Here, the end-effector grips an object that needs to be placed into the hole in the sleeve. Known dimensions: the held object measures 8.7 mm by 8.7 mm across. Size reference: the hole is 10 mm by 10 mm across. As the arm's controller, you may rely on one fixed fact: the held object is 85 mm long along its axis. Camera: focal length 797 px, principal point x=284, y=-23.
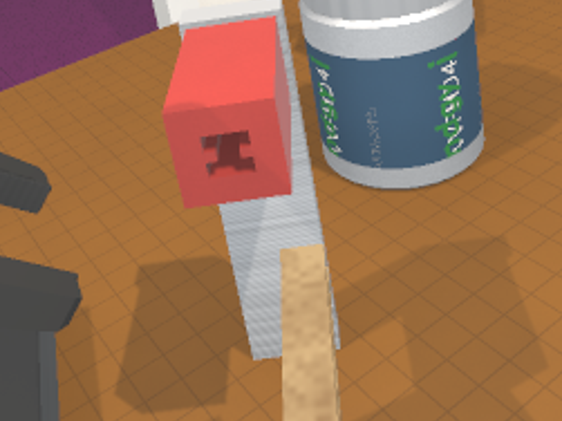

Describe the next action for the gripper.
Tilt the object's tail end 6° closer to the camera, pivoting on its tip. Move the object 1.6 cm left and 1.9 cm closer to the camera. Then guide it straight in.

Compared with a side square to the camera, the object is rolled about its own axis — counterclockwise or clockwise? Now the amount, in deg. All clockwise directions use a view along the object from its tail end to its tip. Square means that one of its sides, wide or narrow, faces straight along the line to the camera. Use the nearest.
6° counterclockwise
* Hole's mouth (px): x=228, y=154
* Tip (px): x=304, y=262
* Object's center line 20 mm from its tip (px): x=309, y=347
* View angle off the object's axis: 46°

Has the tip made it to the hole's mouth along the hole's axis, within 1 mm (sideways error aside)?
No
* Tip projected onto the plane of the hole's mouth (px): x=303, y=234
